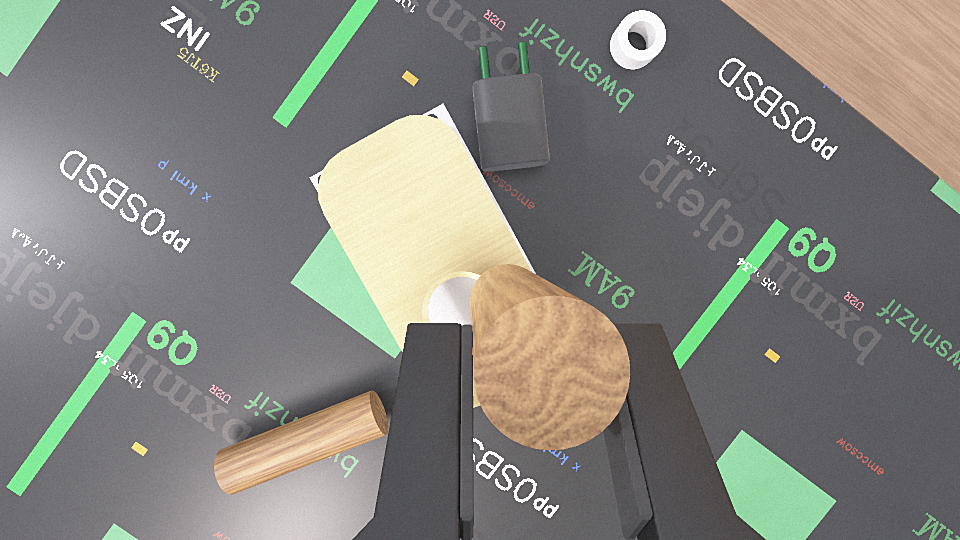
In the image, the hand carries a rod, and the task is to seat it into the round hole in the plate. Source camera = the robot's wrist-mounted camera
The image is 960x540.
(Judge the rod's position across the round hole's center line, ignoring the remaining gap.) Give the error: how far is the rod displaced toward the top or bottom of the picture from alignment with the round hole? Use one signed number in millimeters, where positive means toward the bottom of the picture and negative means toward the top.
-8.0 mm
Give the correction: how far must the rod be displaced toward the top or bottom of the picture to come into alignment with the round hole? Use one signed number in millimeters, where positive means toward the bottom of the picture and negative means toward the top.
+8.0 mm
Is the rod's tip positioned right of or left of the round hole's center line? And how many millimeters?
Right, 13.7 mm
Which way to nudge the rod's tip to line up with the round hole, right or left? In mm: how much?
Left, 13.7 mm
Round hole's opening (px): (462, 311)
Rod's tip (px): (507, 302)
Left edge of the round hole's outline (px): (427, 311)
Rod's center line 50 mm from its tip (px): (527, 333)
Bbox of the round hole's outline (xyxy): [427, 277, 496, 345]
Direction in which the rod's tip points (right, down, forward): [-0.02, -0.07, 1.00]
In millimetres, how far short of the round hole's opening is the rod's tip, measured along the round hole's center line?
Unclear when looking along the axis: probably 32 to 52 mm. A look from the side would help.
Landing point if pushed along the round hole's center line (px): (500, 289)
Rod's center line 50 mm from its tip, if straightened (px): (527, 333)
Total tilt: 0°
